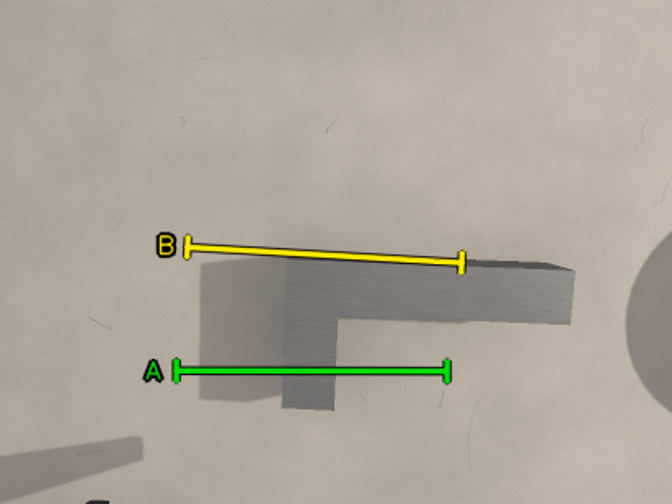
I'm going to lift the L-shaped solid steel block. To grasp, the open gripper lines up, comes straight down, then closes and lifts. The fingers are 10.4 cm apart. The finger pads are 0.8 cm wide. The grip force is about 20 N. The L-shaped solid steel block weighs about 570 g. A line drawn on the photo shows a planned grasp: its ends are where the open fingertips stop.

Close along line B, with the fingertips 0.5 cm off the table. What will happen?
A finger hits the L-shaped solid steel block on the way in.
